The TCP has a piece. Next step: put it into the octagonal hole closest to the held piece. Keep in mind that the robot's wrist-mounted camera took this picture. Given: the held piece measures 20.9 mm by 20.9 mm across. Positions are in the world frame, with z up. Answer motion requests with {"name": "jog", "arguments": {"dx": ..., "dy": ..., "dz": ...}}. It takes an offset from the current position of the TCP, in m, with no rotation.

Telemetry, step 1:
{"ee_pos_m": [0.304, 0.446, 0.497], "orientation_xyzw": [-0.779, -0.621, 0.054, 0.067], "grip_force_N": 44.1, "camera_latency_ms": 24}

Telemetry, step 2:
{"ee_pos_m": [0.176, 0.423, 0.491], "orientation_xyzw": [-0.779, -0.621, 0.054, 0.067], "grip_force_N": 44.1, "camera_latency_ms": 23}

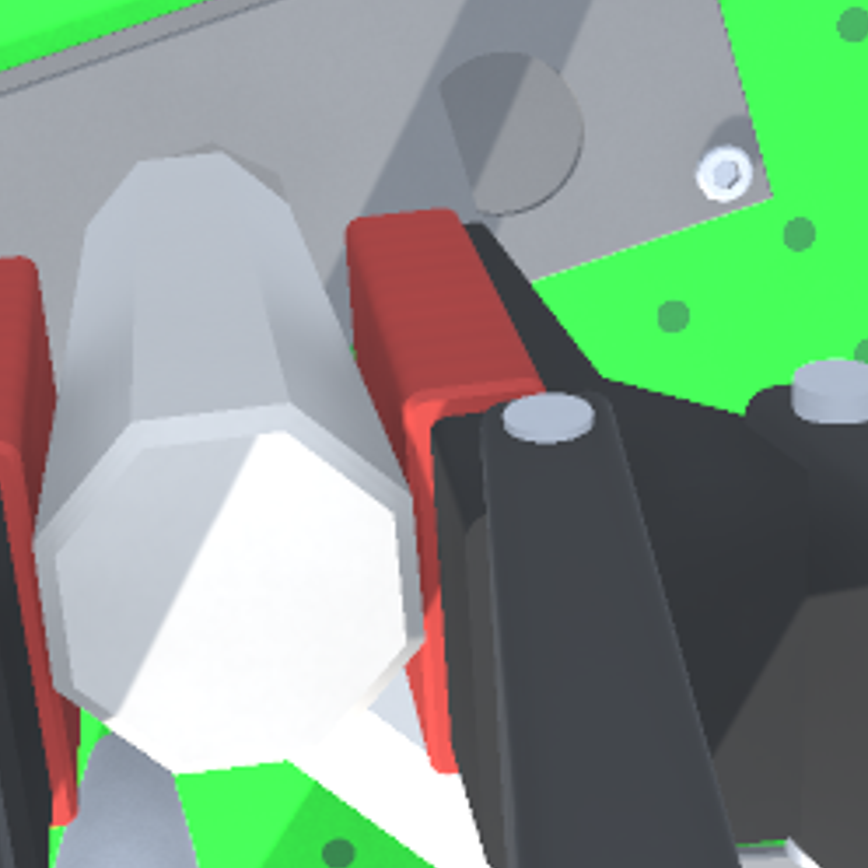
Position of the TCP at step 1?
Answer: [0.304, 0.446, 0.497]
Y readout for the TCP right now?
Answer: 0.423 m
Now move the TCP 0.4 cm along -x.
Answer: {"name": "jog", "arguments": {"dx": -0.004, "dy": 0.000, "dz": 0.000}}
